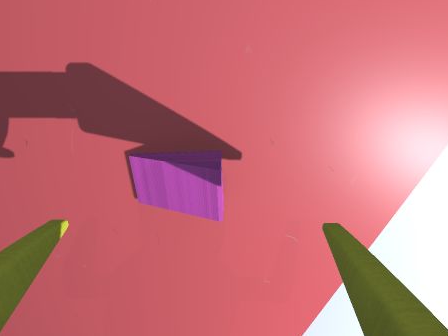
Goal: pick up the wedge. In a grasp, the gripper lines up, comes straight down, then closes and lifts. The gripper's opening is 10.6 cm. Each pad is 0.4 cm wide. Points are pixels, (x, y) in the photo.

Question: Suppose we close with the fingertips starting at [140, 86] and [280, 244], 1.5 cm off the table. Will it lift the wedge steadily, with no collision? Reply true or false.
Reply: false
